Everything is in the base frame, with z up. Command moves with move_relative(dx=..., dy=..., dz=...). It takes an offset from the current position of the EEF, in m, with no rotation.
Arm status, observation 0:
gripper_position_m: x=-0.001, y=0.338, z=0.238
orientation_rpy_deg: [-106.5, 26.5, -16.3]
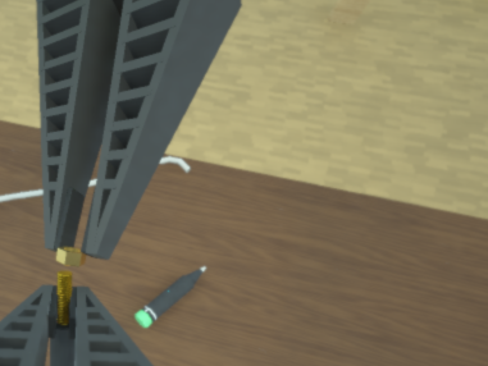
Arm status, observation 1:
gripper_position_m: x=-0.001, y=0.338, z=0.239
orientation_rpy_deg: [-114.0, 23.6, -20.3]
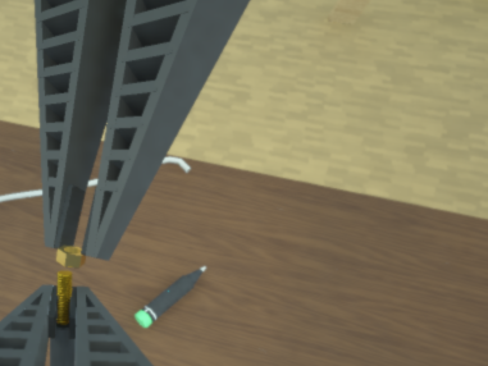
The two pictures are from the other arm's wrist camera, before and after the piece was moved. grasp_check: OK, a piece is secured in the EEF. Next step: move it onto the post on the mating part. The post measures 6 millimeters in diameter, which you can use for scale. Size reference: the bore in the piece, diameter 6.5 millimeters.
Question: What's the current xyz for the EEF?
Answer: x=-0.001, y=0.338, z=0.239
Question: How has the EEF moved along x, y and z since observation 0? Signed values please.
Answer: x=0.000, y=0.000, z=0.001
